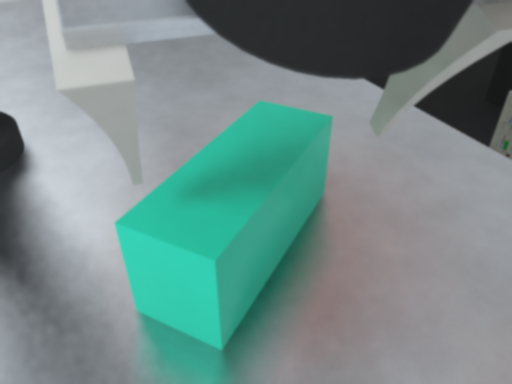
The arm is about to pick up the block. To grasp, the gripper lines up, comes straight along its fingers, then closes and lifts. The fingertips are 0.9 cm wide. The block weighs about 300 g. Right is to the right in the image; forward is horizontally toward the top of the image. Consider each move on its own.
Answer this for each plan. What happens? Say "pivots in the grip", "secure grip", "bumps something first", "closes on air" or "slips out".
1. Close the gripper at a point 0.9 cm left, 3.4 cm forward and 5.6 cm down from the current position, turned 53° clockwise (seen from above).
secure grip
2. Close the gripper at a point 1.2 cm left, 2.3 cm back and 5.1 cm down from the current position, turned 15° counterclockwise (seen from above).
slips out
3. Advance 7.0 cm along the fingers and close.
bumps something first
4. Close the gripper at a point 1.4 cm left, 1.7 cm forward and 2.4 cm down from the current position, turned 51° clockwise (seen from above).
secure grip
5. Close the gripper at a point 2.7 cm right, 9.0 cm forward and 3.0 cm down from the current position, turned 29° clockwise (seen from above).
slips out
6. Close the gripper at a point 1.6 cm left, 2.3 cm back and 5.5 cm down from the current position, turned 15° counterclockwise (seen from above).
slips out
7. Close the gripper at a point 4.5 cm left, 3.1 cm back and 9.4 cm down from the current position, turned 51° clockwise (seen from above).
bumps something first
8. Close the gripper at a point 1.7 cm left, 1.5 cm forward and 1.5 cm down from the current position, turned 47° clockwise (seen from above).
closes on air
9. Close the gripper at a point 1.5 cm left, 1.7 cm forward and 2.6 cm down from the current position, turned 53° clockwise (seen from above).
secure grip
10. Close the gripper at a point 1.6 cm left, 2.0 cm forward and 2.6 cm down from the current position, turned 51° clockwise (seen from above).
secure grip
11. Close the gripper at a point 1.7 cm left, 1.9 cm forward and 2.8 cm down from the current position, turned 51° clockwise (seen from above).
secure grip
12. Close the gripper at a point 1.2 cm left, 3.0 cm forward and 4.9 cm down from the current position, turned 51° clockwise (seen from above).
secure grip
